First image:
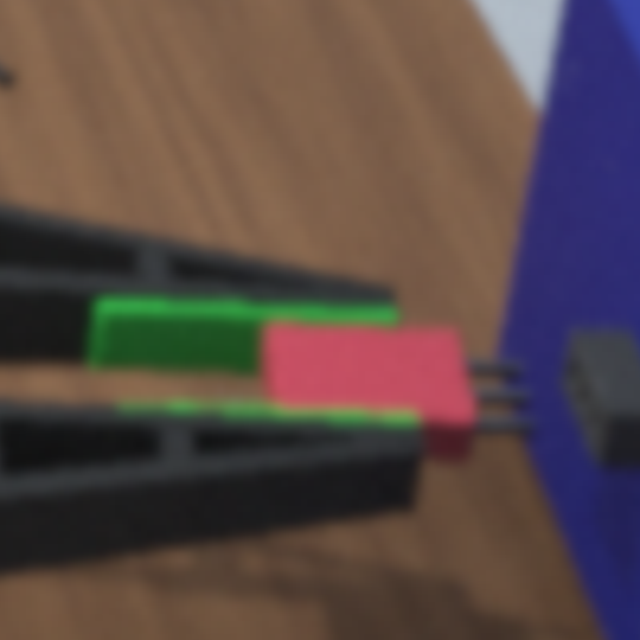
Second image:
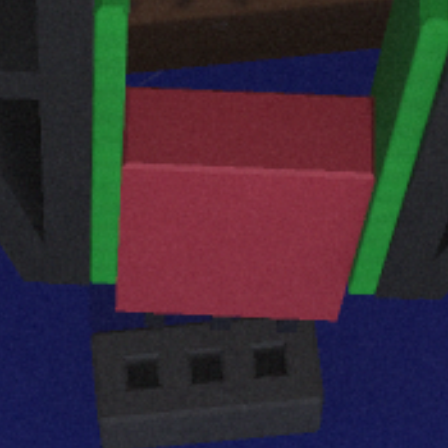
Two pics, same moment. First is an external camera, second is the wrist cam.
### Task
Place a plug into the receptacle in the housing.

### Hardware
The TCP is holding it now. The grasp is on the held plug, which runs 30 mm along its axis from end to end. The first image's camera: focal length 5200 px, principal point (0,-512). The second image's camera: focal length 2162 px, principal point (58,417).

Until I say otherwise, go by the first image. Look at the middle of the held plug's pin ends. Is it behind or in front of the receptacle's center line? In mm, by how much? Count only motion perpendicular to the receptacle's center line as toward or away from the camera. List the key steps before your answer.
The first image: leading end at (526,399), receptacle at (582,397)
The second image: leading end at (220,321), receptacle at (206,365)
Let g be the gap along the axis, d the offset away from the first image's camera, and s the offset downward in the first image
s ≈ 0.4 mm
In the first image it looks 6.4 mm out along the axis: 0.96 g + 0.28 d = 6.4
In the second image it looks 1.1 mm across the axis (right is positive): 0.8 d - 0.6 s = 1.1
Solving: g = 6.2 mm, d = 1.7 mm
Answer: 1.7 mm behind

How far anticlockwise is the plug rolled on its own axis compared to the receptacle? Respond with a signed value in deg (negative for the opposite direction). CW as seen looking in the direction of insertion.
-7
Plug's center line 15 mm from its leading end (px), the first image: (398,394)
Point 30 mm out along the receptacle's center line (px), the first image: (329,388)
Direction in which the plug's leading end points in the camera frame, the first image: [0.99, 0.05, 0.10]
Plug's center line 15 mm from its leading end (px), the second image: (233,233)
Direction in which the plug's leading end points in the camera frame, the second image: [0.01, 0.37, 0.93]
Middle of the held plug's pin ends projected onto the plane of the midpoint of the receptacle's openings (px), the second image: (220,349)
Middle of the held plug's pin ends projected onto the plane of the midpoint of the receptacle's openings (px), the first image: (578,400)

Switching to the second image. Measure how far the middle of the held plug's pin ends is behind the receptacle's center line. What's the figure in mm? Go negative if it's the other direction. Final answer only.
1.4

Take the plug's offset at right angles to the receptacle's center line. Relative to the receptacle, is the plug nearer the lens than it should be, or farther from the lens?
Farther

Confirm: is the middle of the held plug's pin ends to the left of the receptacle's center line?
No

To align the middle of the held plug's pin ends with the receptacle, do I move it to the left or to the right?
Left

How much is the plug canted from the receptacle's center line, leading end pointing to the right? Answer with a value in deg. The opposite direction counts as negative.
-3

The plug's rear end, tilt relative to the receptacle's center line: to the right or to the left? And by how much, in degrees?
3 degrees right
